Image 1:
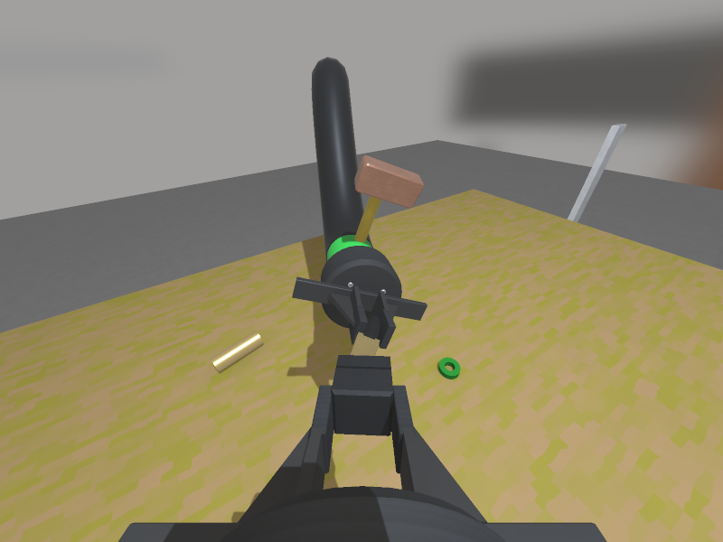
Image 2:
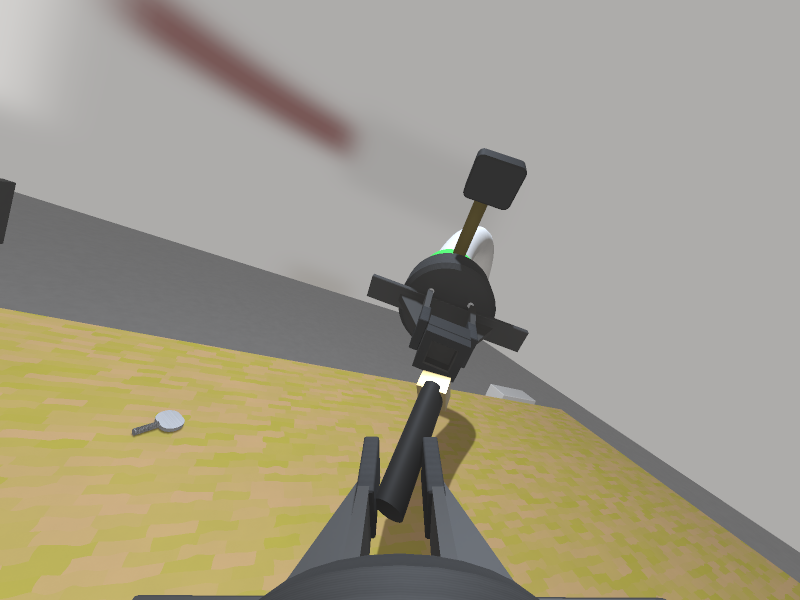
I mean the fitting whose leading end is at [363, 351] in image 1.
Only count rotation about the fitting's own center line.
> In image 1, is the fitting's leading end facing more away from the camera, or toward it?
Toward
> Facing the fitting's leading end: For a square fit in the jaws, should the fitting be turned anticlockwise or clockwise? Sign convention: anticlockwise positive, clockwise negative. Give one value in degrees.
6
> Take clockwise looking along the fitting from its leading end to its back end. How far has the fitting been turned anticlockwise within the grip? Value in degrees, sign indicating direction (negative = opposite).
-6
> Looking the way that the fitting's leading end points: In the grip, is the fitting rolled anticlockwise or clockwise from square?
Anticlockwise
